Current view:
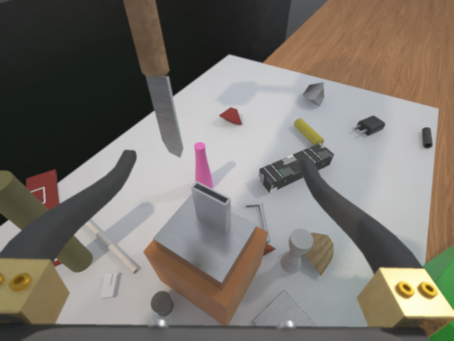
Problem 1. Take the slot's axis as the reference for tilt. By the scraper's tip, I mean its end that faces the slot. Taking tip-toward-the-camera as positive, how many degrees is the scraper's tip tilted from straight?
17 degrees
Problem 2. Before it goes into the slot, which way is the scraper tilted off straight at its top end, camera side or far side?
Far side
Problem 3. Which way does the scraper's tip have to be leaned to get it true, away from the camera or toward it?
Away
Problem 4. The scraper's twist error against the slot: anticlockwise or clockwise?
The twist error is clockwise.
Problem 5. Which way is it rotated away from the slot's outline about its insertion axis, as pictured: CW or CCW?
CW
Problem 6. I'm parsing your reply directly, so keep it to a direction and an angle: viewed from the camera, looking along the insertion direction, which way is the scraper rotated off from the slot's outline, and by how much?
clockwise 13°
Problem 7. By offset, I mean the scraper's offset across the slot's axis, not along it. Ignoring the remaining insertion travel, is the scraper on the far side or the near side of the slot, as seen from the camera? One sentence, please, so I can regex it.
It is on the far side.
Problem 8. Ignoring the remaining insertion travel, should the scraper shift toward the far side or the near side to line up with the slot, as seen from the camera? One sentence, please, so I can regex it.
It should shift toward the near side.
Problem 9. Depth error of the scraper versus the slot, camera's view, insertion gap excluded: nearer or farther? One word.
farther
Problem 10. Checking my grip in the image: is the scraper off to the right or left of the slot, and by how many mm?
Left, 20 mm
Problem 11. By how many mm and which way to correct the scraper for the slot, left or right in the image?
20 mm right
